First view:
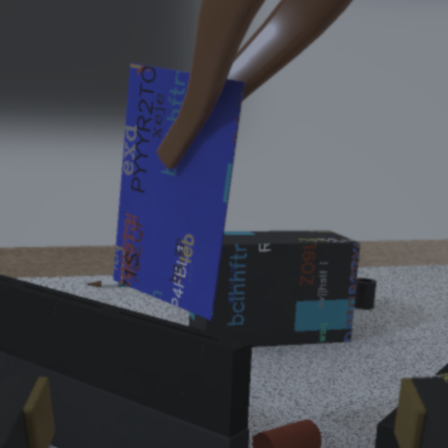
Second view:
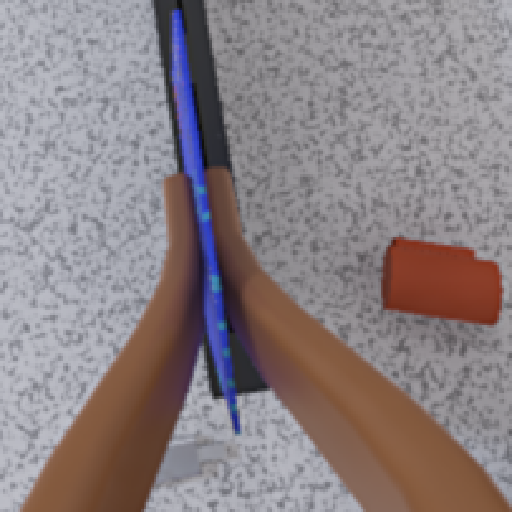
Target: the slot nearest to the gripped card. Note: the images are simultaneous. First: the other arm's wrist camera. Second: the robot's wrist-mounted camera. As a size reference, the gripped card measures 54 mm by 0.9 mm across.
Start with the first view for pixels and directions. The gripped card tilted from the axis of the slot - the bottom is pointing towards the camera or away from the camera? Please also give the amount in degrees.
Away, 4 degrees

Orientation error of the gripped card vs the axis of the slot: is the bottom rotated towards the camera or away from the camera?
Away
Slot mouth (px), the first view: (166, 325)
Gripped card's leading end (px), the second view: (191, 200)

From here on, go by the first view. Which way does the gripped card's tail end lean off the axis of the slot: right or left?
Right

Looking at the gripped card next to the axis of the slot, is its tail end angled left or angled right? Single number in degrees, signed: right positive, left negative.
5
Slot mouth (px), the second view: (210, 202)
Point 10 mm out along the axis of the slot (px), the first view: (166, 302)

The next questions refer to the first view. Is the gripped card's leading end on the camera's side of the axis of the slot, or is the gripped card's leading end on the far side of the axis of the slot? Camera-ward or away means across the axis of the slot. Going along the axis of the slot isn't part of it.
Camera's side

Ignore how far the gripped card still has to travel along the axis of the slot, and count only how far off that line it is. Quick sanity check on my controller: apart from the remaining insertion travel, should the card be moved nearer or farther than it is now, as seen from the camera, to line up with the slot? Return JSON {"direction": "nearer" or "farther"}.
{"direction": "farther"}
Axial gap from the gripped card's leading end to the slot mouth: 12.0 mm
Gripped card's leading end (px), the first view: (159, 299)
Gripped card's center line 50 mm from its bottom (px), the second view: (198, 205)
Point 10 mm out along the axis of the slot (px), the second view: (211, 197)
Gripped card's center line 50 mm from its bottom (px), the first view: (173, 173)
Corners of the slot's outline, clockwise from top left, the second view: (189, 88), (195, 87), (233, 327), (227, 328)
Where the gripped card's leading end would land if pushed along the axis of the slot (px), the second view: (192, 206)

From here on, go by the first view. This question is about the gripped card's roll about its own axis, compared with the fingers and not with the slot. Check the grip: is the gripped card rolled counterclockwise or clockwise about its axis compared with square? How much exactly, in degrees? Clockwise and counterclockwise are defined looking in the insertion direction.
0 degrees
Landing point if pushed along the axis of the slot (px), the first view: (159, 327)

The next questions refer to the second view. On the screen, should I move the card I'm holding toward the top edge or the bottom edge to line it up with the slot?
top

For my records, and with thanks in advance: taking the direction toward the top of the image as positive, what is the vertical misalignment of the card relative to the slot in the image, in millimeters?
-0.8 mm
